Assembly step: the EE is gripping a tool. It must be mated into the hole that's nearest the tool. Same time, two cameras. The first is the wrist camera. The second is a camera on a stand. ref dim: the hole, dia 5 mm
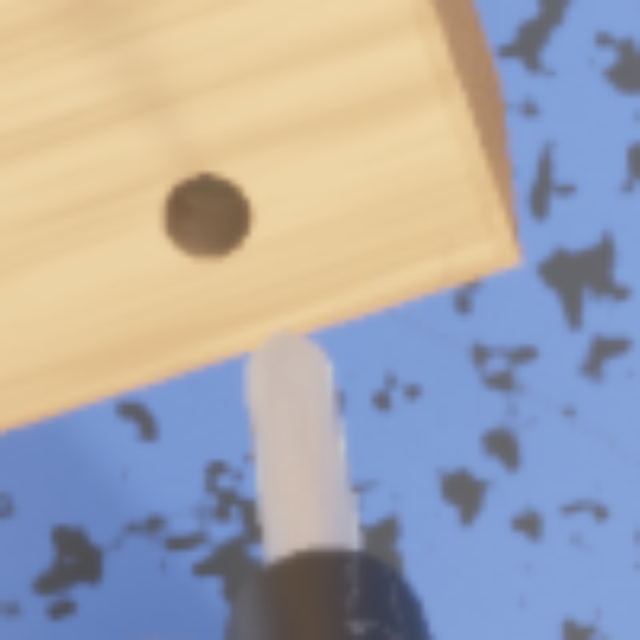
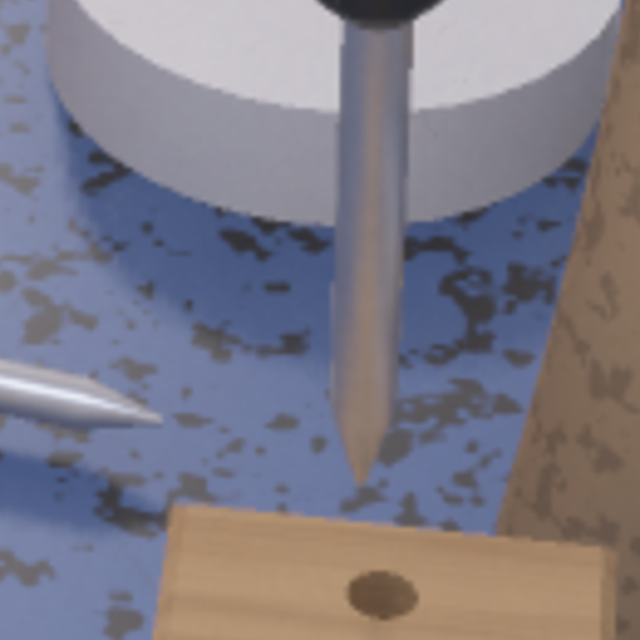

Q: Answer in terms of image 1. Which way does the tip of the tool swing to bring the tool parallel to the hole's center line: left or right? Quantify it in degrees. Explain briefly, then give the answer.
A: Tip at (282, 333)
30 mm back along its center line: (312, 545)
If it were straight, that would be at (268, 556)
The difference has a component of 43.2 px right
At about 21.51 px/mm, that's 43.2 / 21.51 = 2.0 mm
Its rear end leans asin(2.0 / 30) = 4° that way, so its tip points left
Final answer: 4° right
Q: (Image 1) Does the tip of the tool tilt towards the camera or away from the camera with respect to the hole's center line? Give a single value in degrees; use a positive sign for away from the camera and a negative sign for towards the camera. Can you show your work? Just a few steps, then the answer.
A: Tip at (282, 333)
30 mm back along its center line: (312, 545)
If it were straight, that would be at (268, 556)
The difference has a component of 14.4 px towards the camera
At about 19.74 px/mm, that's 14.4 / 19.74 = 0.7 mm
Its rear end leans asin(0.7 / 30) = 1° that way, so its tip points away from the camera
Final answer: 1
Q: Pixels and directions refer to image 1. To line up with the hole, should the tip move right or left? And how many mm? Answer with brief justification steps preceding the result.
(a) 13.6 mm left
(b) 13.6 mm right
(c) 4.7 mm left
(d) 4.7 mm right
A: Tip at (282, 333), hole at (206, 217)
Gap along the axis ≈ 4.7 mm
Pushed straight in, it lands at (285, 304)
Its miss has a component of 86.4 px right
Scale that way ≈ 18.2 px/mm
Offset = 86.4 / 18.2 = 4.7 mm
Final answer: c
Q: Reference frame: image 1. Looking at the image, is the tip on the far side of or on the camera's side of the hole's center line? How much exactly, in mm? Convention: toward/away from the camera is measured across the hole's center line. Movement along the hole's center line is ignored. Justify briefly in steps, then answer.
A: Image 1: tip at (282, 333), hole at (206, 217)
Image 2: tip at (360, 482), hole at (382, 595)
Let g be the gap along the axis, d the offset away from image 1's camera, and s the offset to the right in image 1
s ≈ 4.7 mm
In image 1 it looks 5.7 mm out along the axis: 0.32 g + 0.95 d - 0.03 s = 5.7
In image 2 it looks 7.6 mm out along the axis: 0.74 g + 0.61 d + 0.26 s = 7.6
Solving: g = 4.9 mm, d = 4.5 mm
Final answer: 4.5 mm to the far side
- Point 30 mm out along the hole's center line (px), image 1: (179, 417)
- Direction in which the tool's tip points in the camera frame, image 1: [-0.12, -0.35, 0.93]
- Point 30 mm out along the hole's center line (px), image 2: (430, 251)
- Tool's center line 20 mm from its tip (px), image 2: (369, 251)
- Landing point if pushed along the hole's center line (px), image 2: (353, 533)
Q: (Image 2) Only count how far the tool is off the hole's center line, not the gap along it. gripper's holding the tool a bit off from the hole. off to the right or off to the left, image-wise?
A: to the left
